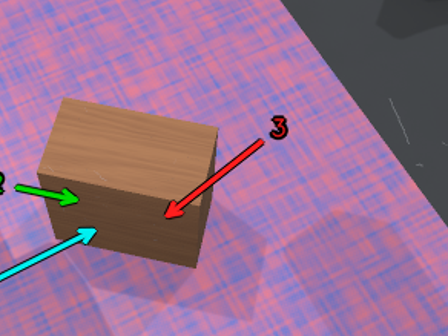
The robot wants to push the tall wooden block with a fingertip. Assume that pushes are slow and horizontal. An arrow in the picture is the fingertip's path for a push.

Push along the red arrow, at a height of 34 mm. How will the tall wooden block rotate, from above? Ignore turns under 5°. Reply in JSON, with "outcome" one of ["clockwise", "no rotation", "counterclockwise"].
{"outcome": "clockwise"}
